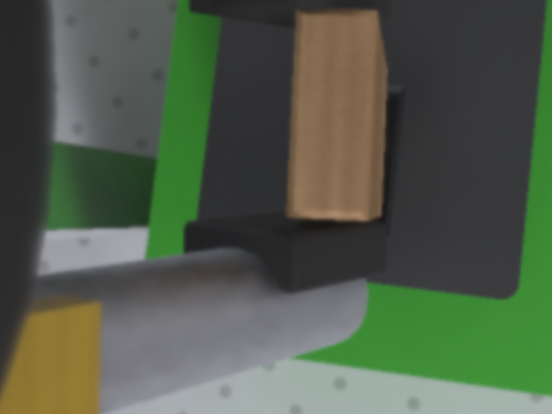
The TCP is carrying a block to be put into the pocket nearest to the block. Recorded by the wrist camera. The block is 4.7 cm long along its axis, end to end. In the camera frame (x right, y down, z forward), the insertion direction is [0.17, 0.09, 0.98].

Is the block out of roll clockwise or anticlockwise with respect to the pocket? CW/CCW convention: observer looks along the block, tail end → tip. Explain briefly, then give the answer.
Across its tip, its midline runs from (333, 140) to (379, 142)
Matched to the pocket, that would run from (333, 139) to (379, 144)
So it's rolled about 4° anticlockwise
=> Anticlockwise
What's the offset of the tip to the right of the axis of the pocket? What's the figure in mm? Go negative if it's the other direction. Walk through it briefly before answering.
Tip at (356, 141), pocket at (363, 157)
Gap along the axis ≈ 16.3 mm
Pushed straight in, it lands at (371, 149)
Its miss has a component of 7.9 px to the right
Scale that way ≈ 5.62 px/mm
Offset = 7.9 / 5.62 = 1.4 mm
=> +1.4
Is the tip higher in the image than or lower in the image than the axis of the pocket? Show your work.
Tip at (356, 141), pocket at (363, 157)
Gap along the axis ≈ 16.3 mm
Pushed straight in, it lands at (371, 149)
Its miss has a component of 7.8 px toward the top of the picture
Scale that way ≈ 5.67 px/mm
Offset = 7.8 / 5.67 = 1.4 mm
=> Higher
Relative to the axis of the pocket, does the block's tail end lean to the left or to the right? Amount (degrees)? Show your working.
Tip at (356, 141)
30 mm back along its center line: (342, 125)
If it were straight, that would be at (317, 122)
The difference has a component of 24.9 px to the right
At about 7.75 px/mm, that's 24.9 / 7.75 = 3.2 mm
Its tail end leans asin(3.2 / 30) = 6° that way, so its tip points to the left
=> Right, 6 degrees
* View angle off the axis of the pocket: 10 degrees
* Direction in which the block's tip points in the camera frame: [0.06, 0.08, 0.99]
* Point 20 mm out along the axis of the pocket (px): (343, 148)
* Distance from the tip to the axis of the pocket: 2.0 mm
